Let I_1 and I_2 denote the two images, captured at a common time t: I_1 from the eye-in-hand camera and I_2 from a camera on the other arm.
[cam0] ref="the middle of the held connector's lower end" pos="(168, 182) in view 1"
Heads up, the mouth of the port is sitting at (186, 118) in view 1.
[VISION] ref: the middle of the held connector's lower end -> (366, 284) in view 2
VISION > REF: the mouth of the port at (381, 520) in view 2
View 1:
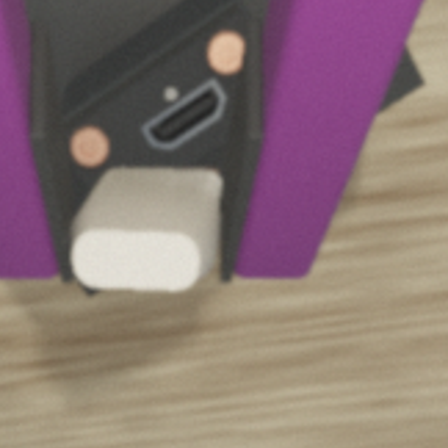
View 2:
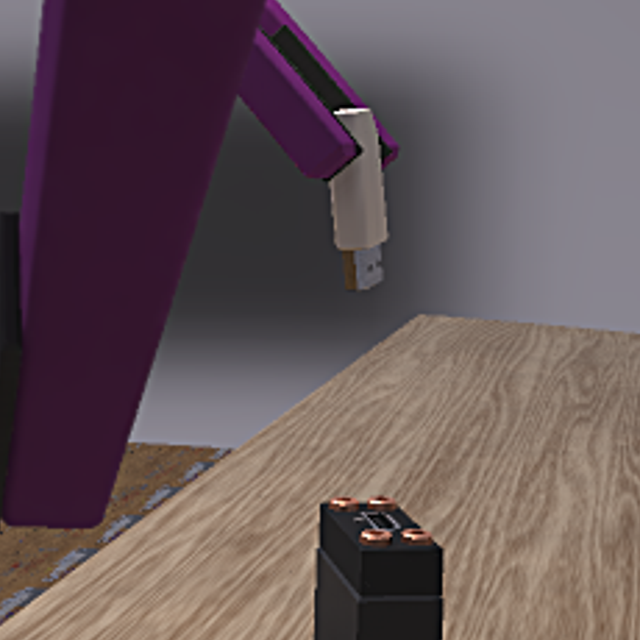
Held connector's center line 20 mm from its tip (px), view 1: (153, 218)
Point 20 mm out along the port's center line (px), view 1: (188, 145)
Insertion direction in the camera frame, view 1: [0.01, -0.53, 0.85]
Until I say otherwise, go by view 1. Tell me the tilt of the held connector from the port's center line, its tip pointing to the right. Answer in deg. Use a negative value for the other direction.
6.0
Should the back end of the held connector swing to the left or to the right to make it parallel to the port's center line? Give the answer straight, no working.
Right
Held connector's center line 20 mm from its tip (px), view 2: (357, 194)
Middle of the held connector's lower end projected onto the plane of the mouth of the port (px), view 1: (166, 99)
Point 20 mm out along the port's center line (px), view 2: (383, 434)
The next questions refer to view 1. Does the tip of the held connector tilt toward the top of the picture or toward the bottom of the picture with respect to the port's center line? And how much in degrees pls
3.0° down
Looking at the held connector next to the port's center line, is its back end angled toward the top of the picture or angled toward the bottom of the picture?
Up
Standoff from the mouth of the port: 5.38 cm
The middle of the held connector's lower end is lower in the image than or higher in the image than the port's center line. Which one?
Higher
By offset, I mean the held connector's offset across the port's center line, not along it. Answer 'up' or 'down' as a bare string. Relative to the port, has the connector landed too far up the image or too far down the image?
up
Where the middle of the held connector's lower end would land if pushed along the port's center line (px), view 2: (362, 522)
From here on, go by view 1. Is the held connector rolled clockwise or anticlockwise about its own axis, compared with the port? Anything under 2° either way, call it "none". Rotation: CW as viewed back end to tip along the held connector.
Clockwise
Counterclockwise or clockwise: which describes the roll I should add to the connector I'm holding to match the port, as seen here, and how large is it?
Counterclockwise, 33.5°.
